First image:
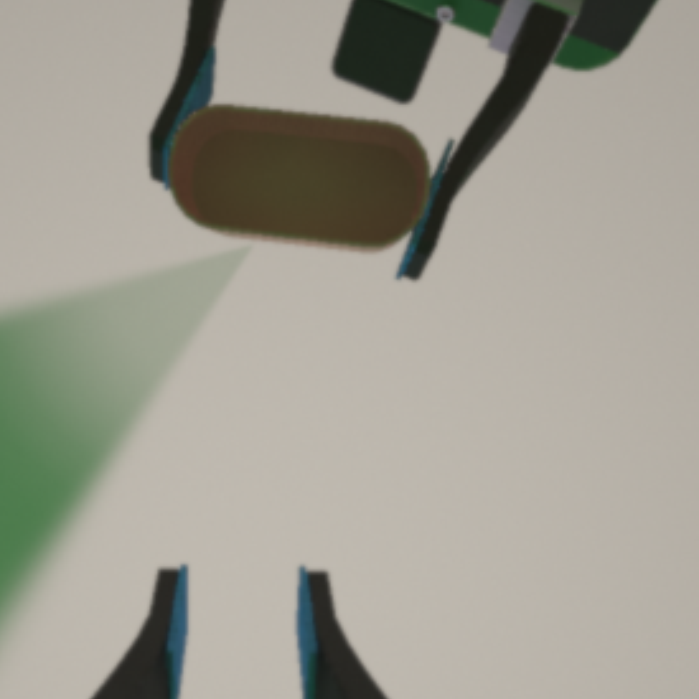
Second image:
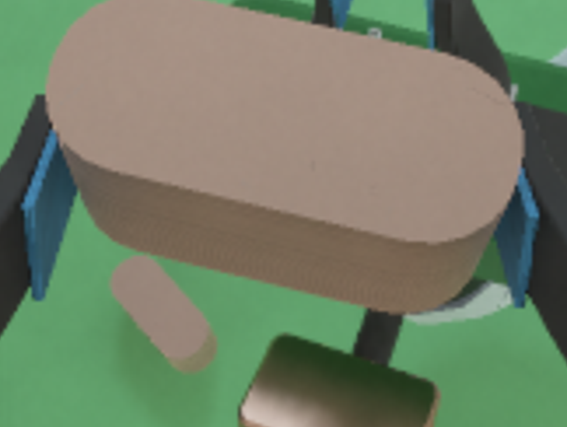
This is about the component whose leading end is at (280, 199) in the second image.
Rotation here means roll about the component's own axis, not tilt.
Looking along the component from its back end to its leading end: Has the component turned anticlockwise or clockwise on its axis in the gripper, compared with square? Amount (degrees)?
Clockwise, 13°
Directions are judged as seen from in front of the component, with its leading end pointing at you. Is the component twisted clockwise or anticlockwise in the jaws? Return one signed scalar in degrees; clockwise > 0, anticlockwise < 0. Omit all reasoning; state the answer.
-13
